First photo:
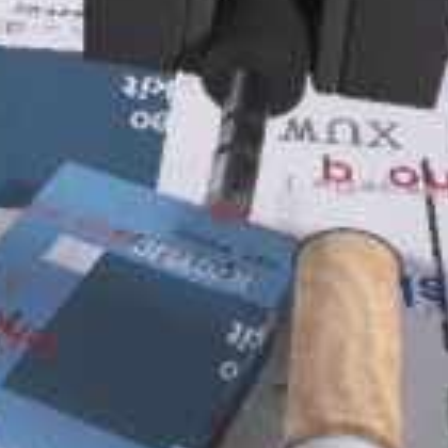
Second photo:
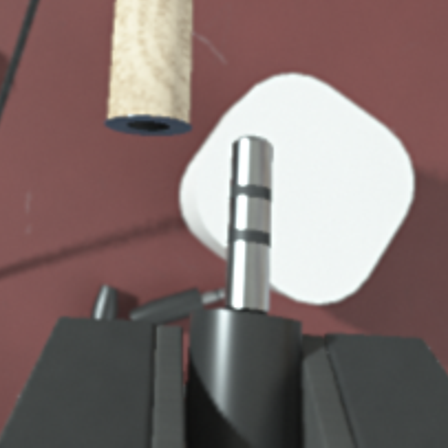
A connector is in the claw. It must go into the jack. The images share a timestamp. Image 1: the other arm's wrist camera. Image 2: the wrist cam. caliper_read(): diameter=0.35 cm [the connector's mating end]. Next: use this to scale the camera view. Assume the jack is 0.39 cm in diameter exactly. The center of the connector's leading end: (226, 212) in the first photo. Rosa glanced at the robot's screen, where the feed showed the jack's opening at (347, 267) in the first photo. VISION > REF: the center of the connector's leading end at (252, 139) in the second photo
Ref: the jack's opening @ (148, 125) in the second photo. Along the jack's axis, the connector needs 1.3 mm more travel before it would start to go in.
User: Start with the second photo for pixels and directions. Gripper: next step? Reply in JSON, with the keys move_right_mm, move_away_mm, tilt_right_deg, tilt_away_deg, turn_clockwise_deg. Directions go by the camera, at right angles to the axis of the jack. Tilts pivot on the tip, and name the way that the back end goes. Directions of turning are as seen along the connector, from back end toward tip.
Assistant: {"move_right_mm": -9.0, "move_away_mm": 1.9, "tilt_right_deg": 3, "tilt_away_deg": 2, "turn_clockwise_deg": 0}
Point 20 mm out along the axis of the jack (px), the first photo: (352, 82)
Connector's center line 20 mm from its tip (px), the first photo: (261, 32)
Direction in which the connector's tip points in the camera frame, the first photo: [-0.19, 0.55, -0.81]
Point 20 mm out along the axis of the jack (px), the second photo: (136, 378)
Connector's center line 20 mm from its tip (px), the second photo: (242, 404)
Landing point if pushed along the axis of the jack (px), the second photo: (252, 124)
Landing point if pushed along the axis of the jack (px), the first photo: (224, 225)
